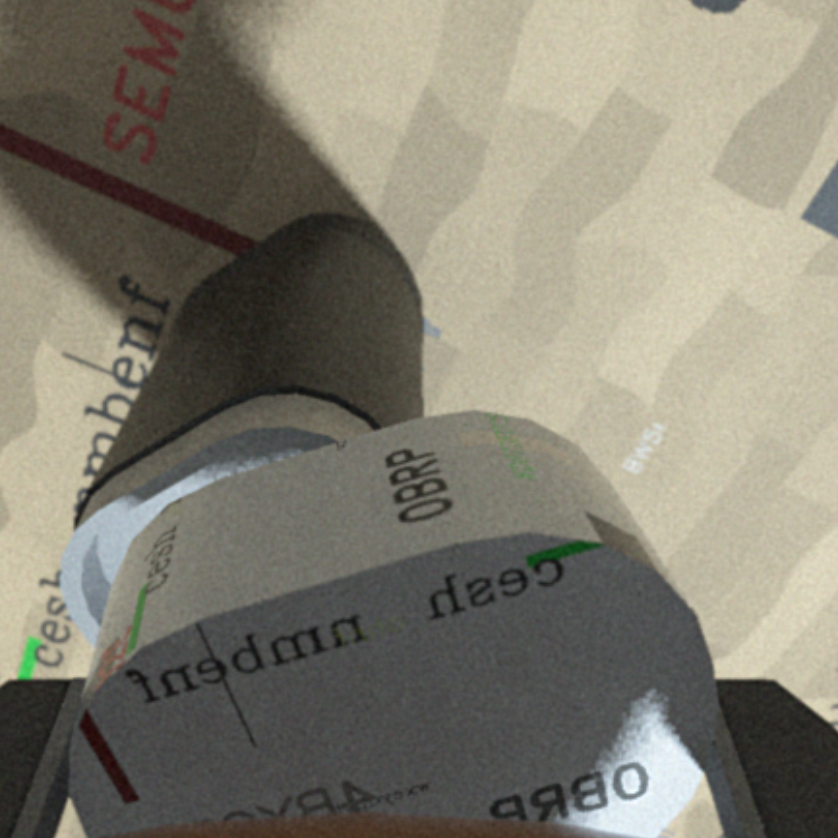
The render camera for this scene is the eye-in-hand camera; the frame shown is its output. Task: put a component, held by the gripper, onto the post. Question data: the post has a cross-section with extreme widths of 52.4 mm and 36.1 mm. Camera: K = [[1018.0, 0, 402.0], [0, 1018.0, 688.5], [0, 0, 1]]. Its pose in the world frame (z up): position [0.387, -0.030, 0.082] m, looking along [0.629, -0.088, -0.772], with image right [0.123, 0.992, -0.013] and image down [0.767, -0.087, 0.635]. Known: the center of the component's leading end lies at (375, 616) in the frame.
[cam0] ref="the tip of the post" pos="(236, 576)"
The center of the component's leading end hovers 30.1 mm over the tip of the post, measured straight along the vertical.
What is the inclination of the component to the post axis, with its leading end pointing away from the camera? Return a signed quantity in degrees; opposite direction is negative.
5

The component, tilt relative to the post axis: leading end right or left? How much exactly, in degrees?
left, 6°

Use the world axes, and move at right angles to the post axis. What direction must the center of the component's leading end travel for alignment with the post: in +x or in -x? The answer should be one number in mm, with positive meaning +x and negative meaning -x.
12

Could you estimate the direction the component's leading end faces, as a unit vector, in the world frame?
[0.05, -0.12, -0.99]

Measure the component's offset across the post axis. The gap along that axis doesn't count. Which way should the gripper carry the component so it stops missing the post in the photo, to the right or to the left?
It should carry it to the left.

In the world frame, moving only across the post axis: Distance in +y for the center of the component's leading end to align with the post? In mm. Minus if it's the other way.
-23

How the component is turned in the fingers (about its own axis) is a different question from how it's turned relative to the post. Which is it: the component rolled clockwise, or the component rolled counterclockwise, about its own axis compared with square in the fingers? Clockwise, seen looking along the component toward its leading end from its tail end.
counterclockwise

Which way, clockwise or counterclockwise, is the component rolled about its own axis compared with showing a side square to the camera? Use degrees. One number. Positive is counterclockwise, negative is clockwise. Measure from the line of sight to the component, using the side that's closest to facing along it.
9

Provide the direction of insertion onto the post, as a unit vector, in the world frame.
[0.00, 0.00, -1.00]

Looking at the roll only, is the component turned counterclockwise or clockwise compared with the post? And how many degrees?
clockwise, 15°

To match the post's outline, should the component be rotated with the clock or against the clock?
against

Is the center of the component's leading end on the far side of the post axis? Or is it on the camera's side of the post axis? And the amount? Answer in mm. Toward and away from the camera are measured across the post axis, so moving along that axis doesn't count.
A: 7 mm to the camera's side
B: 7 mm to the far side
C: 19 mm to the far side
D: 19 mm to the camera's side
D

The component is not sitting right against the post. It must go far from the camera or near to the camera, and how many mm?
Far from the camera, by 19 mm.

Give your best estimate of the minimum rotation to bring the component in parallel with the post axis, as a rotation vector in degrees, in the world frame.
[7, 3, 0]

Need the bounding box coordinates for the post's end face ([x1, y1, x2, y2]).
[60, 426, 415, 699]

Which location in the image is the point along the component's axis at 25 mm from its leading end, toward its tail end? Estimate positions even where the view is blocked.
(397, 760)

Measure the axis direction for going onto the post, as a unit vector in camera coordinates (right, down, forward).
[0.01, -0.64, 0.77]

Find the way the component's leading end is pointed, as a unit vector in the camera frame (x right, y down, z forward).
[-0.10, -0.58, 0.81]

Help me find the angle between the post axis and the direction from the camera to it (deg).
34°

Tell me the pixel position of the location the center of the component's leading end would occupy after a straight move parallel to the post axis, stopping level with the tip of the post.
(382, 484)
